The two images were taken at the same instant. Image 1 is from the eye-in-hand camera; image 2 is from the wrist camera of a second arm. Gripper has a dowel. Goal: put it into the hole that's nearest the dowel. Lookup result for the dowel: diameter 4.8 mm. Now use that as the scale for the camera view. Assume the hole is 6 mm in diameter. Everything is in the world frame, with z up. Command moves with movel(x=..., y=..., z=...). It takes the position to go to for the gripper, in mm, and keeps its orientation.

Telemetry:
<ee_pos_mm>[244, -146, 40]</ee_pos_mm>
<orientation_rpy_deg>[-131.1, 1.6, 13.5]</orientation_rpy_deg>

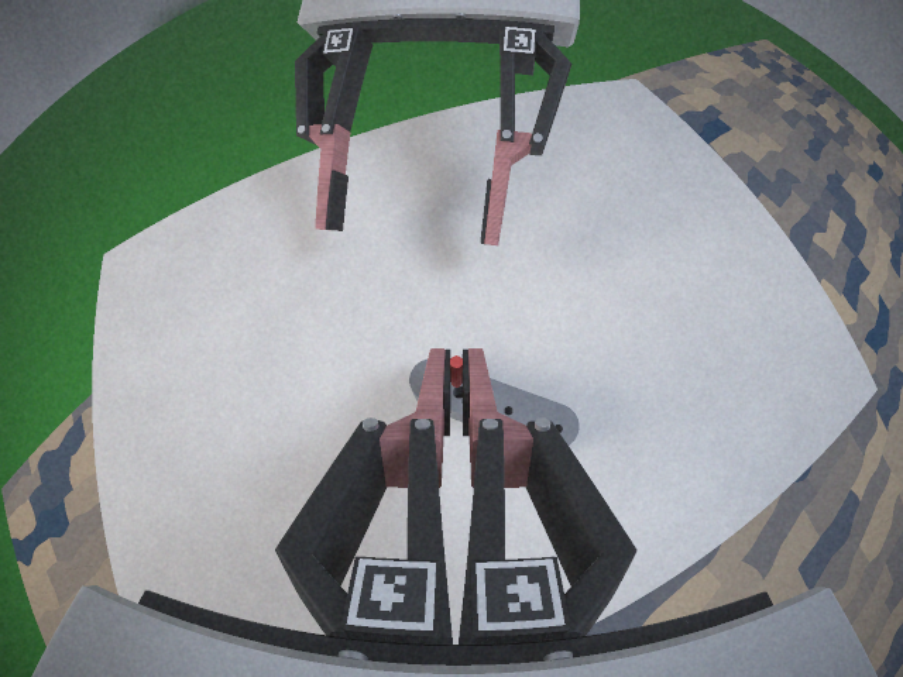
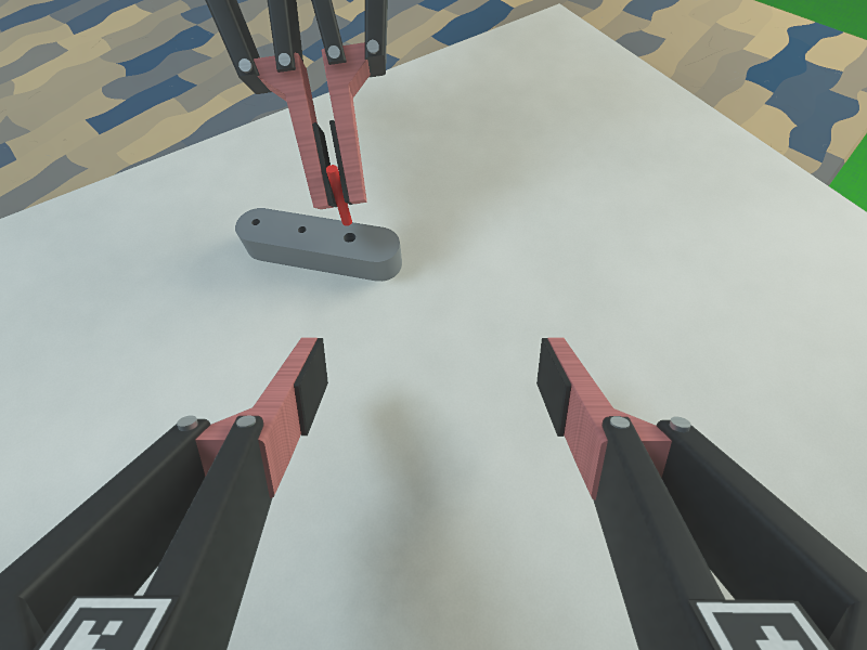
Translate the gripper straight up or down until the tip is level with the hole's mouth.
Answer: movel(x=244, y=-146, z=28)

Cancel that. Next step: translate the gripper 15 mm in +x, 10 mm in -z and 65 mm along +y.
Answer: movel(x=259, y=-81, z=30)
